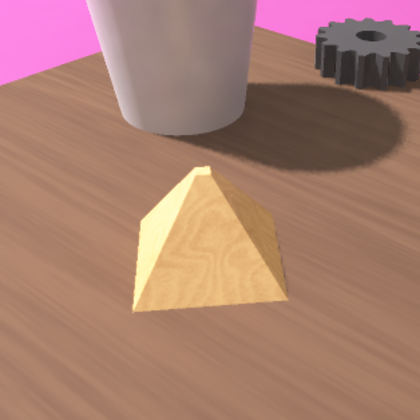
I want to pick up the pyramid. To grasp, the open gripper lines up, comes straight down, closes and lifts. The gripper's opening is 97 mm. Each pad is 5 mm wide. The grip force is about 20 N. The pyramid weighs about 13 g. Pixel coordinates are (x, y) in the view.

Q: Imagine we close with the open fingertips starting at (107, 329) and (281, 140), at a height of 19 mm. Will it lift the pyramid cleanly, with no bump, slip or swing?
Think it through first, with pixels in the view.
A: Way in: clear.
The fingers overlap it by 11 mm from their tips.
They meet a corner or a slope.
That's too steep for friction to hold.
Answer: No
